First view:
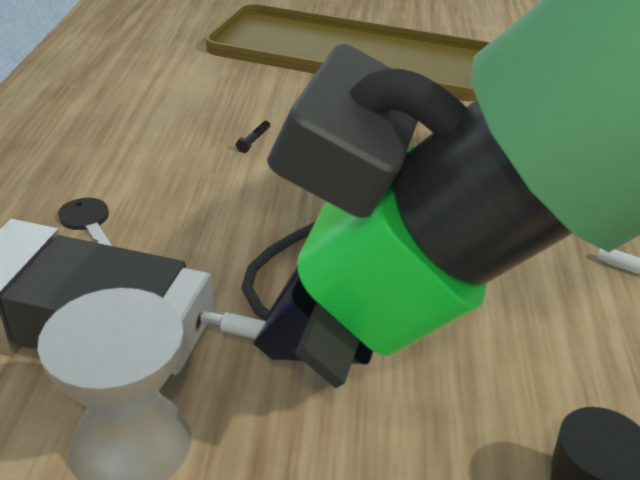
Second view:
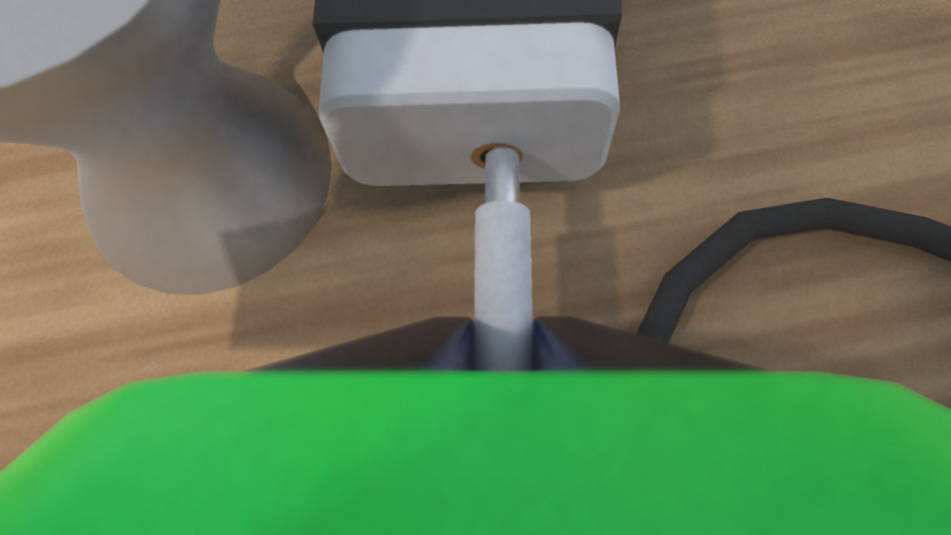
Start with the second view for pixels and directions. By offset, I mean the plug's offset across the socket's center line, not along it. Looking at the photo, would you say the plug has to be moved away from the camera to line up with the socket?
Yes
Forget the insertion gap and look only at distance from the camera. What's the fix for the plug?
Move it away from the camera.
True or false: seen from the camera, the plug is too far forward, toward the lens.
True
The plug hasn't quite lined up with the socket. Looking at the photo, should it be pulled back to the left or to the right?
It should be pulled back to the left.
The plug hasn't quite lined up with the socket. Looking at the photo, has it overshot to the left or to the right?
It has overshot to the right.
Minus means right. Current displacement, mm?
-1.0 mm
